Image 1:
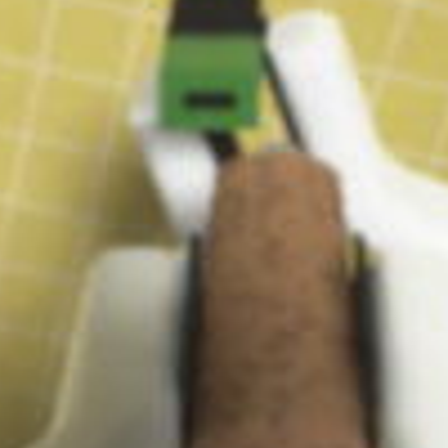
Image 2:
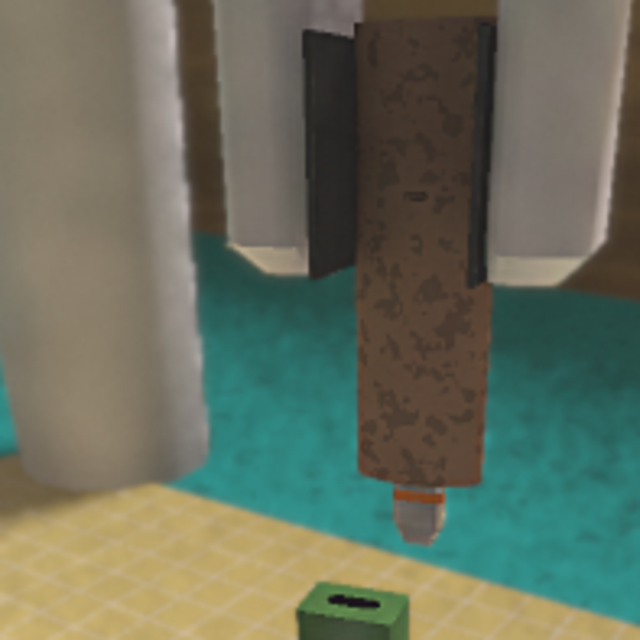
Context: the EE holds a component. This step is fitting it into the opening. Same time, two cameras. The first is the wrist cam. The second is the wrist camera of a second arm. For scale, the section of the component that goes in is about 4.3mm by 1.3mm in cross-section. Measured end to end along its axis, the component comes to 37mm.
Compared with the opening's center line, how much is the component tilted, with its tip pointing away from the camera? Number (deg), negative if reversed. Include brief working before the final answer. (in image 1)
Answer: If it were straight, the component would be seen about 29° from end-on
It's seen about 28° from end-on
Its rear end leans 29 - 28 = 1° closer to the camera, so its tip points farther from the camera
Final answer: 1
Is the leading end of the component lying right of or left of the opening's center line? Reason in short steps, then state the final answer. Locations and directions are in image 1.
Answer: Tip at (277, 145), opening at (209, 100)
Gap along the axis ≈ 7.0 mm
Pushed straight in, it lands at (277, 107)
Its miss has a component of 67.8 px right
Scale that way ≈ 11.34 px/mm
Offset = 67.8 / 11.34 = 6.0 mm
Final answer: Right
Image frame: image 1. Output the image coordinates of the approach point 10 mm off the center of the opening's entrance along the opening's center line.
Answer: (204, 155)
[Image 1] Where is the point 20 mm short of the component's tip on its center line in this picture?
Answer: (277, 281)
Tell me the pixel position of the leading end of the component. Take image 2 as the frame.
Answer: (417, 542)
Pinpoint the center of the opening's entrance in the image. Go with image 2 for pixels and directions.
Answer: (353, 602)
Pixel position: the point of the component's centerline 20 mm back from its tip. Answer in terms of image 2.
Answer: (423, 294)
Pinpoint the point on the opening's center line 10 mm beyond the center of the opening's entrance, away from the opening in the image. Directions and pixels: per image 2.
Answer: (352, 497)
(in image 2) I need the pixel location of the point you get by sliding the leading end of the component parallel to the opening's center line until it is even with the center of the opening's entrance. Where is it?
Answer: (415, 615)
